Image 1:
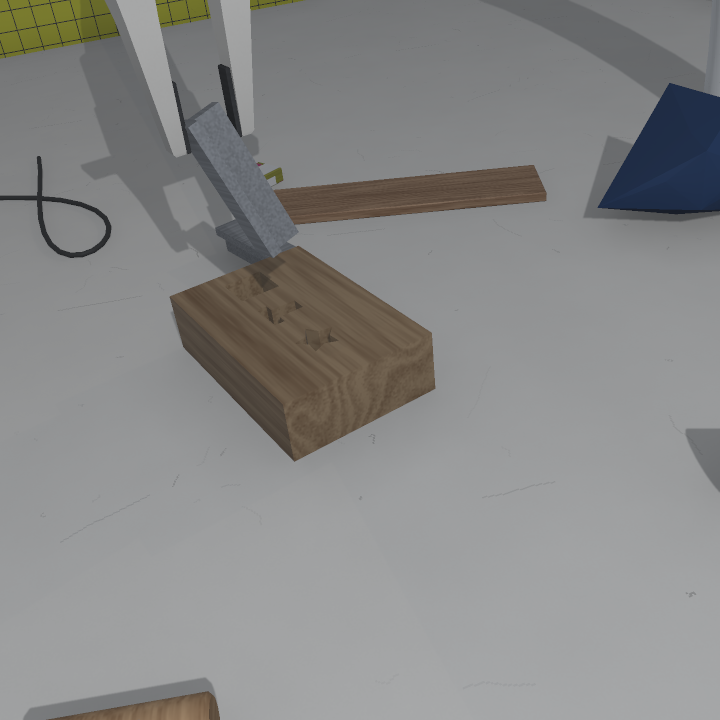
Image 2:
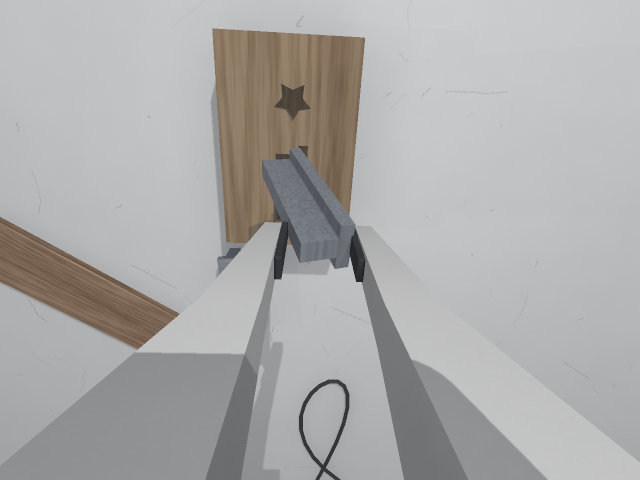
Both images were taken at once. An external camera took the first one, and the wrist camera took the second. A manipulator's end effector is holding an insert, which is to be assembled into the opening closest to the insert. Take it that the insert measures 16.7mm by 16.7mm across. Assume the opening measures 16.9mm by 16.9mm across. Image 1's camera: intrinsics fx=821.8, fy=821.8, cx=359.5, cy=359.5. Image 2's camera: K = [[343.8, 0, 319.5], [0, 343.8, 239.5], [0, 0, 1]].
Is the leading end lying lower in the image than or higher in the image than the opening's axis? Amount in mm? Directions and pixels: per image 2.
Higher, 4 mm
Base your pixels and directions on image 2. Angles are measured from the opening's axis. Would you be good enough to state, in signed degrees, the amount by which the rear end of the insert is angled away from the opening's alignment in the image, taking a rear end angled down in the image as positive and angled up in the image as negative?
+12.7°
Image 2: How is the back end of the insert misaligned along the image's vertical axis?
Tilted down
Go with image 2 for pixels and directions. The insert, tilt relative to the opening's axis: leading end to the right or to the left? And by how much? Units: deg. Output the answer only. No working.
Left, 17.1°
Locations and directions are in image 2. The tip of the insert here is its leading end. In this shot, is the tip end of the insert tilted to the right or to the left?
It's tilted to the left.
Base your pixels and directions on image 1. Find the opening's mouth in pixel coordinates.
(282, 310)
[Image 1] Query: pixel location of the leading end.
(280, 242)
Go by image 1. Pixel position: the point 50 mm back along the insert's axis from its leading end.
(214, 139)
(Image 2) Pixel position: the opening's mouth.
(291, 161)
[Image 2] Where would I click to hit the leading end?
(281, 167)
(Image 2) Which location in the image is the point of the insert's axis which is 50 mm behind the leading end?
(315, 229)
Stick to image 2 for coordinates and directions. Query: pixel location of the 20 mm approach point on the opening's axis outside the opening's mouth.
(289, 169)
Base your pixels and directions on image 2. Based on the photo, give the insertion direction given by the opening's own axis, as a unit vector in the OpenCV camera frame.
[-0.02, -0.40, 0.91]
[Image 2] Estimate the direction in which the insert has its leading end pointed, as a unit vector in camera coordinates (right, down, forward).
[-0.31, -0.57, 0.76]
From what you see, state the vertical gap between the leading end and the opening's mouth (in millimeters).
34 mm
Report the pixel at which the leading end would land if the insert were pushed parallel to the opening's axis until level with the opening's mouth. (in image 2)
(286, 153)
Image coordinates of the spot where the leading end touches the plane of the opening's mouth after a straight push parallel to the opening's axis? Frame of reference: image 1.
(292, 311)
